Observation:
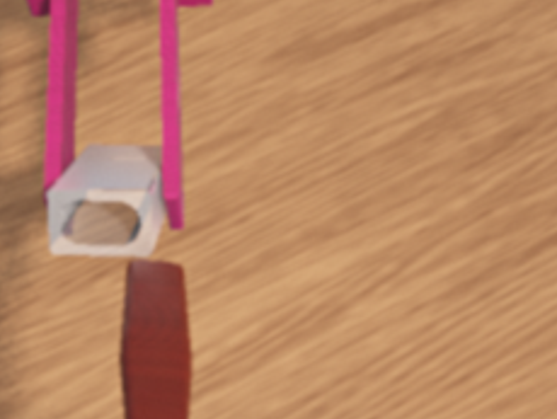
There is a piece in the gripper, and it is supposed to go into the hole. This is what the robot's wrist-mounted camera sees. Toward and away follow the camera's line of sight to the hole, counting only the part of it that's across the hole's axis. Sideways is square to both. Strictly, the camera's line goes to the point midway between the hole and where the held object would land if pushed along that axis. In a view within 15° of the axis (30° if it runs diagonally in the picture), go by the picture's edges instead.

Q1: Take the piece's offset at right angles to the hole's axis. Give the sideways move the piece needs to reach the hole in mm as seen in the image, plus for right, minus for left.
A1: -17 mm

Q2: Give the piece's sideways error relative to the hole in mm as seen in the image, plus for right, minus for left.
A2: +17 mm

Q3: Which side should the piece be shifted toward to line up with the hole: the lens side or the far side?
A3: the lens side

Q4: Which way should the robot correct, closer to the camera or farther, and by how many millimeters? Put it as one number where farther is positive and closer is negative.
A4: -4 mm

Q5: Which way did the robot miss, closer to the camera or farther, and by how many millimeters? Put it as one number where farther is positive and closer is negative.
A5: +4 mm

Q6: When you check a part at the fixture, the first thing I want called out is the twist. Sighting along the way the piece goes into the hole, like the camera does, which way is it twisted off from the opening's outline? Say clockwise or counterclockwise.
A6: clockwise

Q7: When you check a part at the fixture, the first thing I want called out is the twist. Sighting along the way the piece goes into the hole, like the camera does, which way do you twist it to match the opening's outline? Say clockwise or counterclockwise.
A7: counterclockwise

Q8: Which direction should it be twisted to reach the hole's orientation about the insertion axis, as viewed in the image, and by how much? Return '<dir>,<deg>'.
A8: counterclockwise,6

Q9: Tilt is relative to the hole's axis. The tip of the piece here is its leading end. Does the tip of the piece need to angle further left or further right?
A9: Further right

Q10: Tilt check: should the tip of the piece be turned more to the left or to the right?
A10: right

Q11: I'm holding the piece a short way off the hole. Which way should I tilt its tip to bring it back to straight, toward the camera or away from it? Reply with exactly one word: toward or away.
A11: toward
